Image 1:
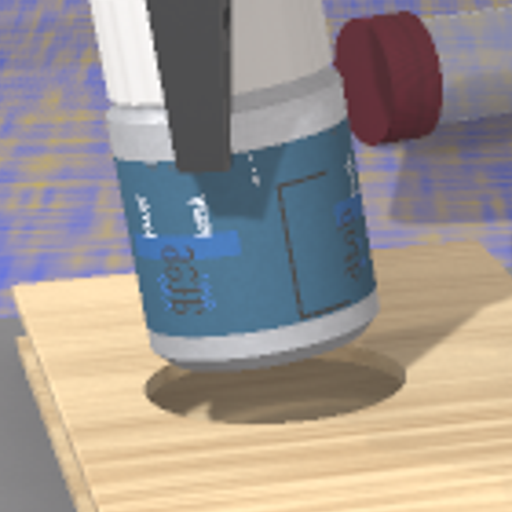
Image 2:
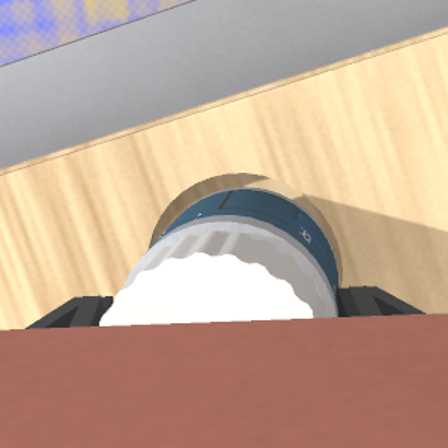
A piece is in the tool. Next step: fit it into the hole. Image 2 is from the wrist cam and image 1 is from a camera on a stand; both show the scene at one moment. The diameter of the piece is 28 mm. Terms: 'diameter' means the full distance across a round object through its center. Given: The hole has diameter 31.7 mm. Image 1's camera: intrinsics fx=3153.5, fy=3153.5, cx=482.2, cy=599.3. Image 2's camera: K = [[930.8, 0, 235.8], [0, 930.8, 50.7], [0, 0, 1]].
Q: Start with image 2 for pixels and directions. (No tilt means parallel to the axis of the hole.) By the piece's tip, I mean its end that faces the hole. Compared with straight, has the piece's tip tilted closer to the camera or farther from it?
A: Farther from the camera.
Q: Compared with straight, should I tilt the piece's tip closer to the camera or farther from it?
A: Closer to the camera.
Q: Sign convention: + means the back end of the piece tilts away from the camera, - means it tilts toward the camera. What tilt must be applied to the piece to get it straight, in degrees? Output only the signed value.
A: +8
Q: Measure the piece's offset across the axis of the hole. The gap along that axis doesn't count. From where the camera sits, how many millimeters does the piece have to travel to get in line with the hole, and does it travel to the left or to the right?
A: 0.9 mm, to the left
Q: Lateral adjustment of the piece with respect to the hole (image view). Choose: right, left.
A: Left
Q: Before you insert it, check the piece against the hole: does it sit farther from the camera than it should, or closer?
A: Closer
